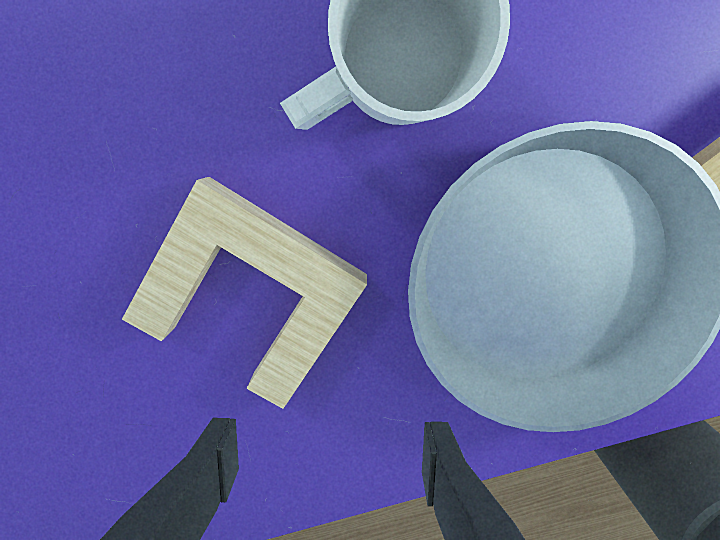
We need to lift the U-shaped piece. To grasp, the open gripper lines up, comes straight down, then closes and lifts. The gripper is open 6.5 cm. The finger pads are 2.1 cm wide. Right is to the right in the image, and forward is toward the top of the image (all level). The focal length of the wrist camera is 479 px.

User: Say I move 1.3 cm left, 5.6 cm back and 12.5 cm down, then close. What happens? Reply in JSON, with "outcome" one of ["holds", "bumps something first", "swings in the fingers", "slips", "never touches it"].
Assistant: {"outcome": "bumps something first"}

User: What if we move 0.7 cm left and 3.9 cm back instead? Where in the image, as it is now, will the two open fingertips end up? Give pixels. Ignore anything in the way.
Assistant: (227, 533) and (401, 536)

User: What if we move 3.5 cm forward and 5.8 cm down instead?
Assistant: (265, 294) and (410, 296)

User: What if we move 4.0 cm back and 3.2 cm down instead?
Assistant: (262, 477) and (410, 479)

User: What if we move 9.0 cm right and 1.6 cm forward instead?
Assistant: (498, 403) and (689, 406)
